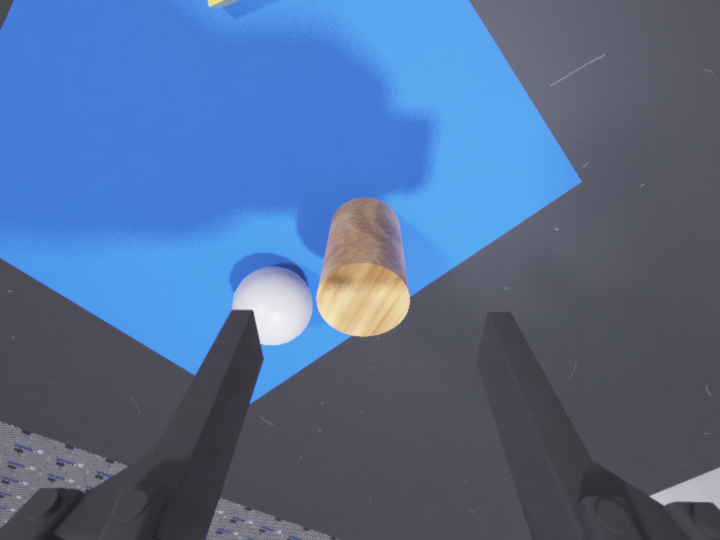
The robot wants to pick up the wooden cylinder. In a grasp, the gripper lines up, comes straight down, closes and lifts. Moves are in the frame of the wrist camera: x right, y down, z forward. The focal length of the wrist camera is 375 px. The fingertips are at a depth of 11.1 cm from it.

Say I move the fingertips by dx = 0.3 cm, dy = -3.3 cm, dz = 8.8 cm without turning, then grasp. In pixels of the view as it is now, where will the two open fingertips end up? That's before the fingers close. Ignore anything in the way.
[308, 244] and [432, 244]

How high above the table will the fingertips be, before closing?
2.7 cm

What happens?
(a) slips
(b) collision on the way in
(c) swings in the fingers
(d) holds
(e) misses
d

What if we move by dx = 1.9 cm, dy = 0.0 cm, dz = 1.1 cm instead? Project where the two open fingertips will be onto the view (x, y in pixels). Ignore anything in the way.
[326, 330] and [530, 332]

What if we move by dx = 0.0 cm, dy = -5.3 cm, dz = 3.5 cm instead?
[283, 184] and [452, 184]
